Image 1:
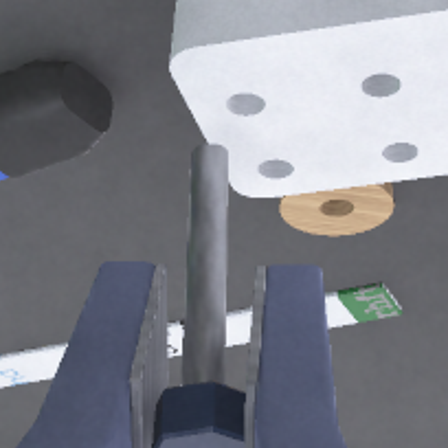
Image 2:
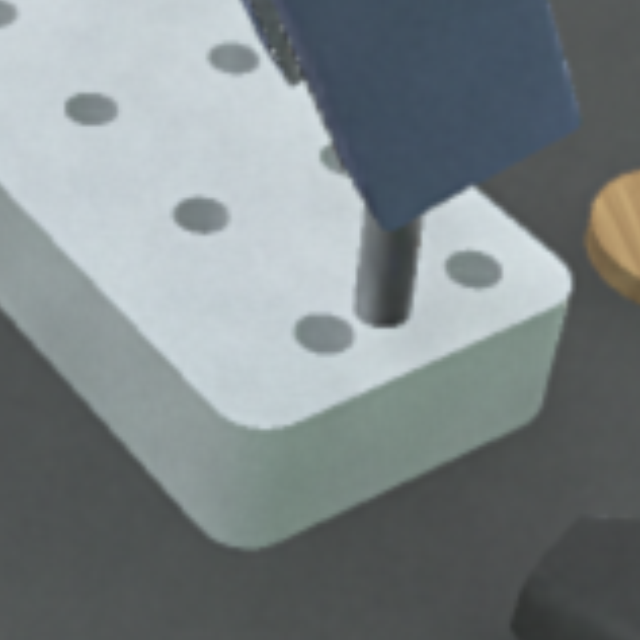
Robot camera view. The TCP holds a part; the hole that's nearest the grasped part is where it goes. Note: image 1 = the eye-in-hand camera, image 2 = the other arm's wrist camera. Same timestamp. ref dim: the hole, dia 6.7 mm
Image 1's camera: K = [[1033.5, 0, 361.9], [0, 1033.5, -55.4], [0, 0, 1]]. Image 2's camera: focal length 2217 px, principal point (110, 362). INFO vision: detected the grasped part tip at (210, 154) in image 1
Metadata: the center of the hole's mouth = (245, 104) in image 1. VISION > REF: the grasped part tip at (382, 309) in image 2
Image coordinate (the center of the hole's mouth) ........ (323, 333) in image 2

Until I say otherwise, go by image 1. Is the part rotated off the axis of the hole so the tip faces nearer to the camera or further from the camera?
further

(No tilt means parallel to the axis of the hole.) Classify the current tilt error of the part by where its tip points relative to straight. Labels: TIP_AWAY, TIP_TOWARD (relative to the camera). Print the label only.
TIP_AWAY

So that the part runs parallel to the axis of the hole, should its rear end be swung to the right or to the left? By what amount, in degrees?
2 degrees left

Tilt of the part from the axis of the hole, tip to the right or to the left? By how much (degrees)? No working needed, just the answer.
2 degrees left

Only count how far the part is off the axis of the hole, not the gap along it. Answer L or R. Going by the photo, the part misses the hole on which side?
L

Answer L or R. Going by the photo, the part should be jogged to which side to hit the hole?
R

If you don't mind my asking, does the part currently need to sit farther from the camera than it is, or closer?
closer
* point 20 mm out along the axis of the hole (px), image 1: (241, 211)
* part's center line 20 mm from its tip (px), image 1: (206, 264)
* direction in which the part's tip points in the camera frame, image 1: [-0.08, -0.70, 0.71]
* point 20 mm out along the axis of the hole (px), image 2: (346, 191)
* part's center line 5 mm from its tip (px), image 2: (386, 273)
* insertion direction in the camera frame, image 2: [-0.05, 0.73, 0.68]
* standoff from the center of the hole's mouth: 8 mm
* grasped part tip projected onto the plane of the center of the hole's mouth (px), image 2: (372, 362)
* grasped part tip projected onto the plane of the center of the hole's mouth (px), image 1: (212, 115)
